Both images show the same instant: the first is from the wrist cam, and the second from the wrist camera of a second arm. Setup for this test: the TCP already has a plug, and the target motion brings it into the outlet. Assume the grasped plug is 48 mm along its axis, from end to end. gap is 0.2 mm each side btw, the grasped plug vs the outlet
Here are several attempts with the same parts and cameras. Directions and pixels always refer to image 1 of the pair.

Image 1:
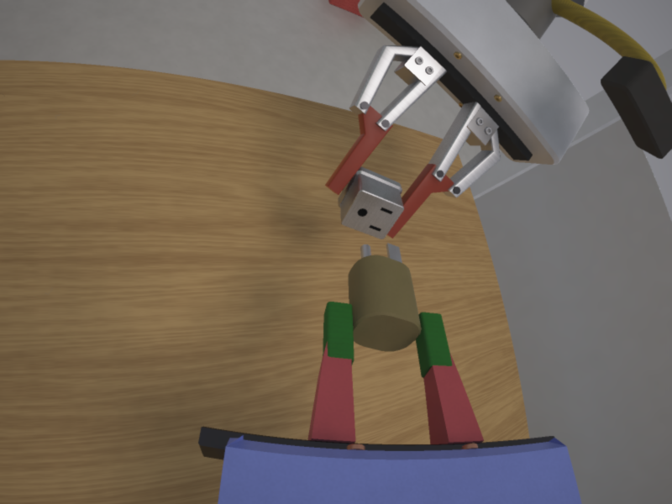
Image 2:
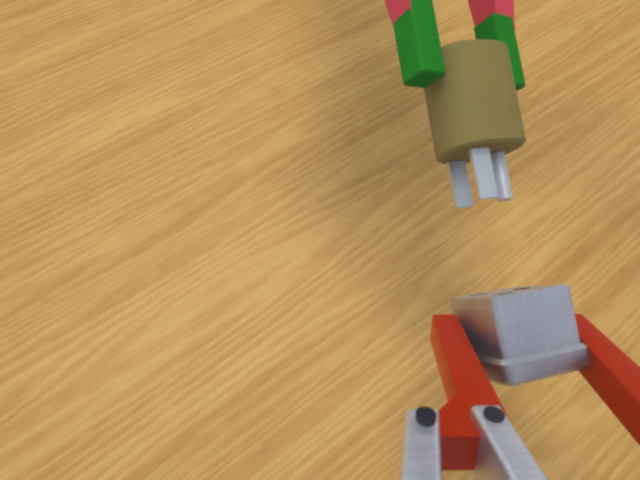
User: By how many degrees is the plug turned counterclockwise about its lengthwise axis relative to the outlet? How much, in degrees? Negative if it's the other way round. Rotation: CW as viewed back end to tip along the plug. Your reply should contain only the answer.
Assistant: 0
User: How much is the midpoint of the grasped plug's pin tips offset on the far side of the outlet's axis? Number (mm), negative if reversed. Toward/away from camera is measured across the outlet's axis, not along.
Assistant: 0
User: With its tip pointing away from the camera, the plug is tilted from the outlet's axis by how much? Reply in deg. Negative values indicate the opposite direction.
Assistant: 0
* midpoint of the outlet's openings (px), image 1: [372, 216]

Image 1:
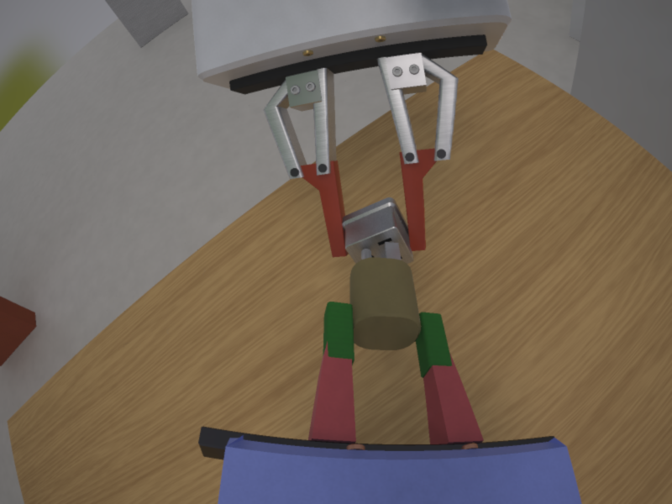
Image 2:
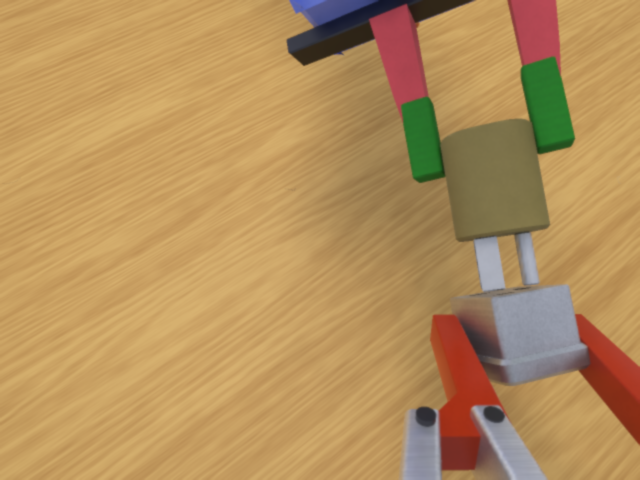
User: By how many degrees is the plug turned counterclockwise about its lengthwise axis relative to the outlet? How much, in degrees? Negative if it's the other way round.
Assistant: -33
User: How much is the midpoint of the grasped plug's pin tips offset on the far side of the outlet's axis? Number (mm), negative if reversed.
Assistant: -2
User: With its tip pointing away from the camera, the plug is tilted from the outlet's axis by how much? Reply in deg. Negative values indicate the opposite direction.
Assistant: 1
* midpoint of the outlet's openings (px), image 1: [380, 254]
